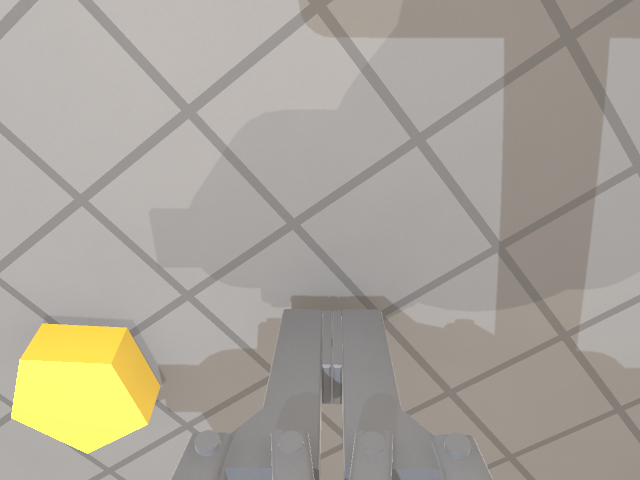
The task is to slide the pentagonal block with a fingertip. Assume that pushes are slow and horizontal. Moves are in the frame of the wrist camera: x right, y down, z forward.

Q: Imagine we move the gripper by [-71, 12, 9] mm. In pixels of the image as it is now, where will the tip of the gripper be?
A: [57, 371]

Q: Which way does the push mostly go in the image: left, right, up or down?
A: left

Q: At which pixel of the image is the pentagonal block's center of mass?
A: [85, 386]

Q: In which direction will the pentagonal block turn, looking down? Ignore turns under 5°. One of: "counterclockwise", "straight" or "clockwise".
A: counterclockwise

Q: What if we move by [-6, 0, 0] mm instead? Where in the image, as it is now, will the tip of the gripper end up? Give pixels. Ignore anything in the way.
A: [308, 328]
